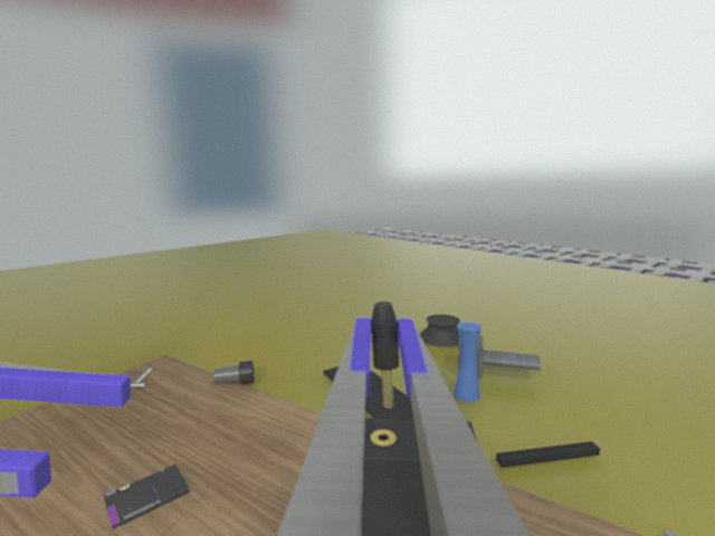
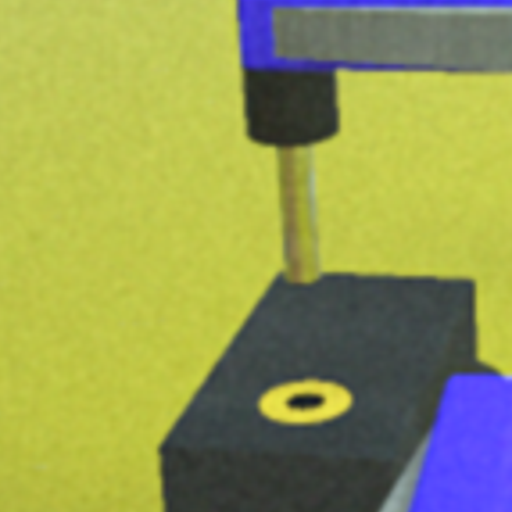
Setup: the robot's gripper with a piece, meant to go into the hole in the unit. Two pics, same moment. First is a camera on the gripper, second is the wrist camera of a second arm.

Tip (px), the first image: (388, 406)
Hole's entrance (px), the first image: (383, 437)
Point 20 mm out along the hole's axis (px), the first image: (382, 392)
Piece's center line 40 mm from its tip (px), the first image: (383, 310)
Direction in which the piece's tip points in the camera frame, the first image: [0.07, 0.98, 0.20]
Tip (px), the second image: (303, 280)
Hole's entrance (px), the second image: (305, 402)
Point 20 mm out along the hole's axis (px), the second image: (295, 236)
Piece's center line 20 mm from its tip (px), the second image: (292, 112)
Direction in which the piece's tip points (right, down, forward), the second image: [0.02, 0.94, 0.34]
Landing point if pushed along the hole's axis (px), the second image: (309, 393)
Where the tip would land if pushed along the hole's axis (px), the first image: (388, 437)

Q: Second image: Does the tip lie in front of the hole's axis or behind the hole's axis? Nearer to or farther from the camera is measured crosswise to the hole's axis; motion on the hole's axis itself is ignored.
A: Behind

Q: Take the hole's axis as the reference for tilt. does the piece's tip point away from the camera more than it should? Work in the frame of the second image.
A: yes

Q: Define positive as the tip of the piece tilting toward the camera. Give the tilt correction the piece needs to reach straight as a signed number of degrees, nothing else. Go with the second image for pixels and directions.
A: 2

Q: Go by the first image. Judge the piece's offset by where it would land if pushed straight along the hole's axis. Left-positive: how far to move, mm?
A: 2 mm

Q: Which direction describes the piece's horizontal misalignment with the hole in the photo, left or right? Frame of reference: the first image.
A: Right
